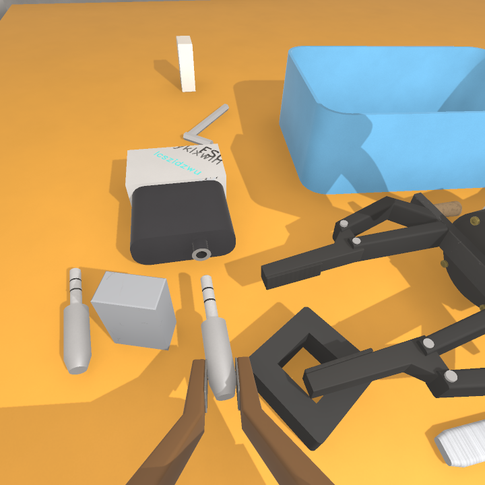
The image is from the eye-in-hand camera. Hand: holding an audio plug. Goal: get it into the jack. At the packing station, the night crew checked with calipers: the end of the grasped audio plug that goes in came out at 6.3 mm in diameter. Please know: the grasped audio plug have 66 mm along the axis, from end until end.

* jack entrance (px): (201, 254)
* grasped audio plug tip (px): (205, 277)
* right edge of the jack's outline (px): (206, 254)
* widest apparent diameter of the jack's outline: 11 px
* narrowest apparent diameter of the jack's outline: 7 px
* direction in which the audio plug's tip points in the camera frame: [-0.21, -0.73, 0.65]
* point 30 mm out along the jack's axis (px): (207, 295)
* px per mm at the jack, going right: 1.6
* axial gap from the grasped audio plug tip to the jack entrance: 19.6 mm
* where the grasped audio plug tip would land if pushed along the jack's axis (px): (201, 251)
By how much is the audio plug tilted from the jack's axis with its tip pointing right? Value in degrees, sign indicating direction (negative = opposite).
-1
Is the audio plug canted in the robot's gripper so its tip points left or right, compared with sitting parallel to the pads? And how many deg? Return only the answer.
left, 8 deg
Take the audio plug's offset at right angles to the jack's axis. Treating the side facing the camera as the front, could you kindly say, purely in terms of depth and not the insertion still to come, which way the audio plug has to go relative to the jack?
Toward the back
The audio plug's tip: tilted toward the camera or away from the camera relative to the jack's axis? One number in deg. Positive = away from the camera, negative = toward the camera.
0
